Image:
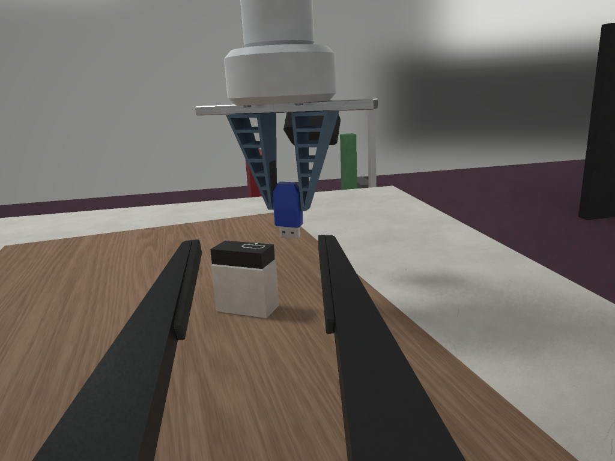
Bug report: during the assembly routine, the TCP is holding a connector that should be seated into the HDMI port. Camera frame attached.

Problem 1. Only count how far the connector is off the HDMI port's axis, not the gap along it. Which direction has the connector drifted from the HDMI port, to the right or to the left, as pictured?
It has drifted to the right.
